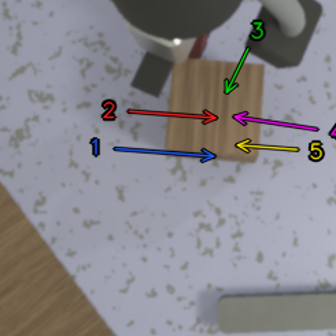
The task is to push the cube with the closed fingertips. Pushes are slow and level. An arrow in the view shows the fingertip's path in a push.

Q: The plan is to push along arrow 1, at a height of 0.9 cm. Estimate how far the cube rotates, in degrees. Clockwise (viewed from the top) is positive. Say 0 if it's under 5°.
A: -42
